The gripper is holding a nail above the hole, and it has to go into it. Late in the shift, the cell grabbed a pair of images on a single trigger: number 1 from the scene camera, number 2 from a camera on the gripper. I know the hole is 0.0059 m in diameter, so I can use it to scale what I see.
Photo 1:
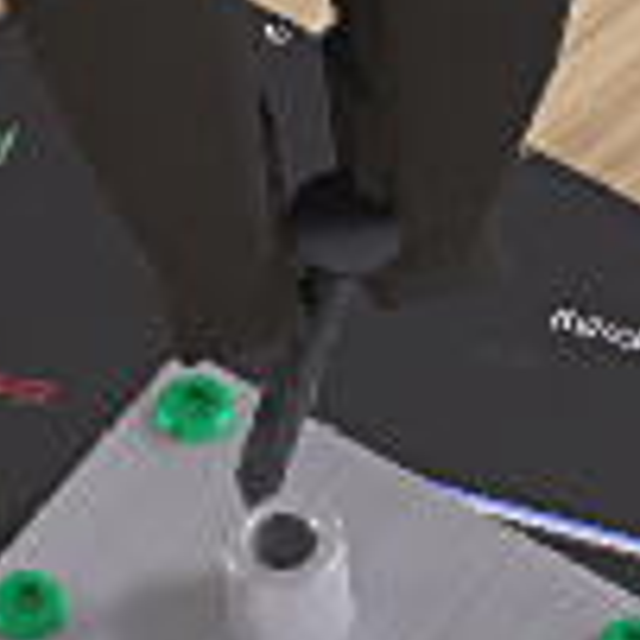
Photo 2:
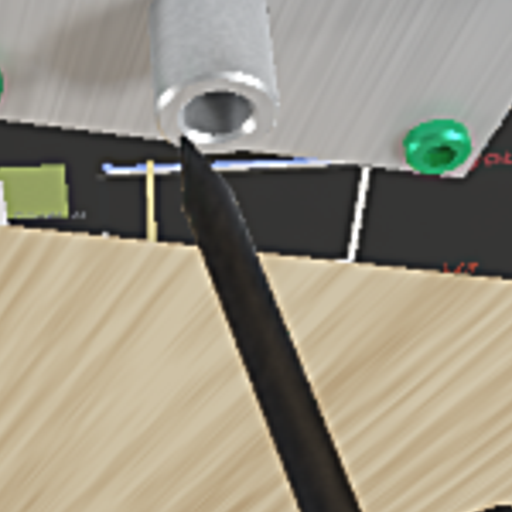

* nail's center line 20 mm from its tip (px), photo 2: [265, 346]
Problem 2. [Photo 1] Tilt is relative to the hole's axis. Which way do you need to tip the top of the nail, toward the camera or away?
away
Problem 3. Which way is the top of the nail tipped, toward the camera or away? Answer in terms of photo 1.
toward
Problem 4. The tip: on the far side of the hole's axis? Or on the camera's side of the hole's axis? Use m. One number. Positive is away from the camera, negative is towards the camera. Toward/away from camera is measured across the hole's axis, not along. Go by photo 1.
0.002
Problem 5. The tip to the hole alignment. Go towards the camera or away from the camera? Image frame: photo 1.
towards
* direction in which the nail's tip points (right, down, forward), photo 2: [-0.32, -0.80, 0.50]
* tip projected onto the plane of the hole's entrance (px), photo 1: [251, 523]
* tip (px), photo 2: [182, 136]
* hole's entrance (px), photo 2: [217, 117]
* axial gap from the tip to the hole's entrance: 0.002 m
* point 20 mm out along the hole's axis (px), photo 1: [266, 402]
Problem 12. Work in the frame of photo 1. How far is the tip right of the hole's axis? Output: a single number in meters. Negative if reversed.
-0.002
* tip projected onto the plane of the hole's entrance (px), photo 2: [181, 114]
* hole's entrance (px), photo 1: [282, 538]
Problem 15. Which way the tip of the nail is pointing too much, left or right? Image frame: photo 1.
It points too much to the left.
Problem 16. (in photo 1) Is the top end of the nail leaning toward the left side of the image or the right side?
Right side
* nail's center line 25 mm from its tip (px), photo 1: [291, 382]
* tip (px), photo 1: [249, 507]
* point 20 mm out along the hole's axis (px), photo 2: [237, 320]
